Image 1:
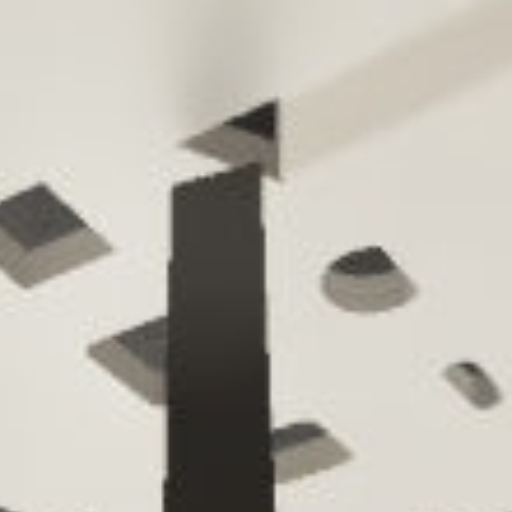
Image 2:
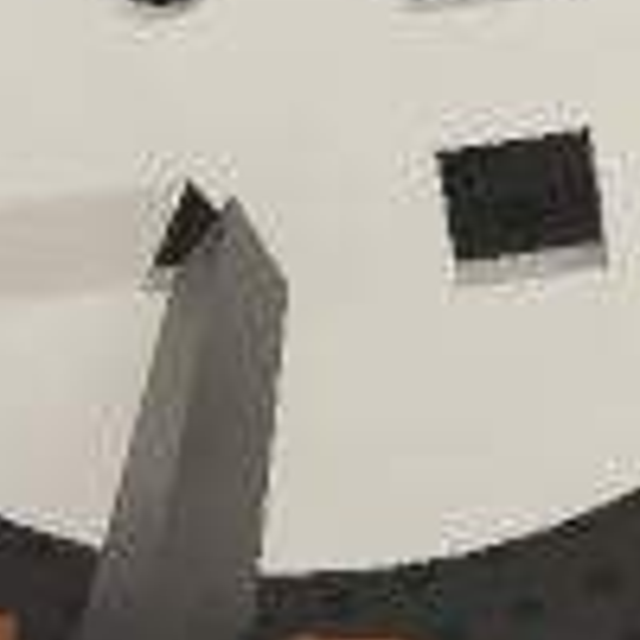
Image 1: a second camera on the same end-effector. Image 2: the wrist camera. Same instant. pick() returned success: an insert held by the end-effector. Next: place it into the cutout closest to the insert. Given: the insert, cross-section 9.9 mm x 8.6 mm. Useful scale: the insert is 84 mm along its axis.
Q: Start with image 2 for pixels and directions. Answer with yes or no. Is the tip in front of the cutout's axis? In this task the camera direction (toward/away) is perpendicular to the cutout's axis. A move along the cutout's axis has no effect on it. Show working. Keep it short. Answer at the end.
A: Image 2: tip at (231, 252), cutout at (202, 251)
Image 1: tip at (226, 190), cutout at (245, 142)
Let g be the gap along the axis, d the offset away from image 2's camera, and s the offset to the right in image 2
s ≈ 2.4 mm
In image 2 it looks -0.6 mm out along the axis: 0.41 g + 0.91 d - 0.02 s = -0.6
In image 1 it looks 4.8 mm out along the axis: 0.71 g - 0.7 d + 0.08 s = 4.8
Solving: g = 4.1 mm, d = -2.4 mm
=> yes
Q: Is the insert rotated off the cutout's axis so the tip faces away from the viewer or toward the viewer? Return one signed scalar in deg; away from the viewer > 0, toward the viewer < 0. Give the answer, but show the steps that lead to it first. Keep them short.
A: If it were straight, the insert would be seen about 24° from end-on
It's seen about 23° from end-on
Its rear end leans 24 - 23 = 1° toward the viewer, so its tip points away from the viewer
=> 1
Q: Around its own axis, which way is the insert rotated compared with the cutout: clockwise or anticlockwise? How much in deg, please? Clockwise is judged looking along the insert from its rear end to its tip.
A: clockwise, 10°
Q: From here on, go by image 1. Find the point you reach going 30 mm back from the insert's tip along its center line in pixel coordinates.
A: (230, 443)
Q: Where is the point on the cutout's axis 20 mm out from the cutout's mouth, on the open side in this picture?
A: (253, 295)
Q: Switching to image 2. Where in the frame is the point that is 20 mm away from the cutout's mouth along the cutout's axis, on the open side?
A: (172, 350)
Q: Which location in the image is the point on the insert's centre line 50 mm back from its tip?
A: (171, 564)
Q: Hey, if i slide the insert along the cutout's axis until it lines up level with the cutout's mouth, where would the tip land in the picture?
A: (235, 234)
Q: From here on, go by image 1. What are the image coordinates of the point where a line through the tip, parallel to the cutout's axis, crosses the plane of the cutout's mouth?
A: (225, 161)
